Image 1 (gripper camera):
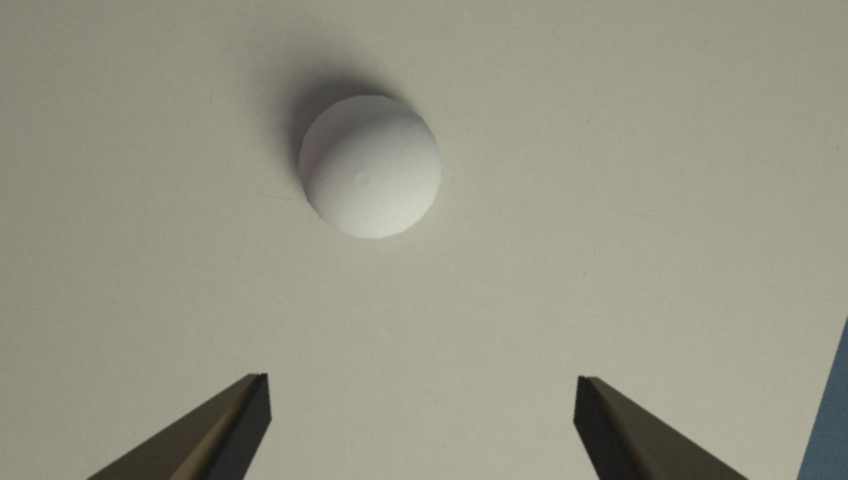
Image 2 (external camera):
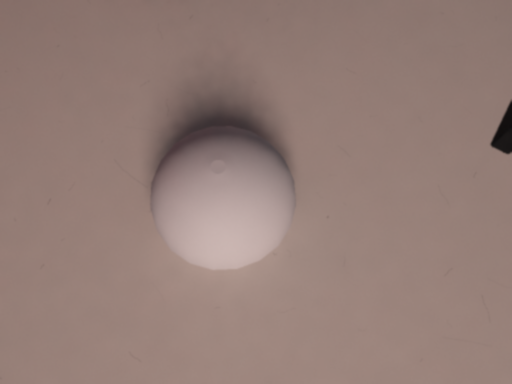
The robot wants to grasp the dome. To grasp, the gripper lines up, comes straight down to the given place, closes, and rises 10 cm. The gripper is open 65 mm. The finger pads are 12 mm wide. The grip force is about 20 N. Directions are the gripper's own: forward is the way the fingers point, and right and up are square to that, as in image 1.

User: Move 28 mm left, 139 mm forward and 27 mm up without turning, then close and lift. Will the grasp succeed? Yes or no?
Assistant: No

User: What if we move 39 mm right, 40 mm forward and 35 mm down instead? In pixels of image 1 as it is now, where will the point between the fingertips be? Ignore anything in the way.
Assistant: (548, 422)

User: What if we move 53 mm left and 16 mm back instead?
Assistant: (132, 445)

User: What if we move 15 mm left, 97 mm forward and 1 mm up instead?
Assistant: (387, 254)
